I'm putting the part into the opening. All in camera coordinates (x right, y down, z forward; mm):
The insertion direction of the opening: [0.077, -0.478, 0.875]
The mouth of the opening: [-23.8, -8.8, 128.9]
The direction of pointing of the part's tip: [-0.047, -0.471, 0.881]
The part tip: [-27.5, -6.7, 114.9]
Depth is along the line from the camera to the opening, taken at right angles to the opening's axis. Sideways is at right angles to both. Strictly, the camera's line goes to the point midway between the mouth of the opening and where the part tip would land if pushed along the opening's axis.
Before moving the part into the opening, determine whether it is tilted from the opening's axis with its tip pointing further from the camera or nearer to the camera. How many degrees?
further, 4.4°
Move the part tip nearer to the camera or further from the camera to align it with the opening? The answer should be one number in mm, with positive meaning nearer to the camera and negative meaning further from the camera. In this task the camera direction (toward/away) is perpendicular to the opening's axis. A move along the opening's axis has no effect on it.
-2.6
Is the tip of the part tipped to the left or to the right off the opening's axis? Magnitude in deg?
left, 5.7°
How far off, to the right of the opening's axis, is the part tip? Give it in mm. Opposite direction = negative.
-4.9
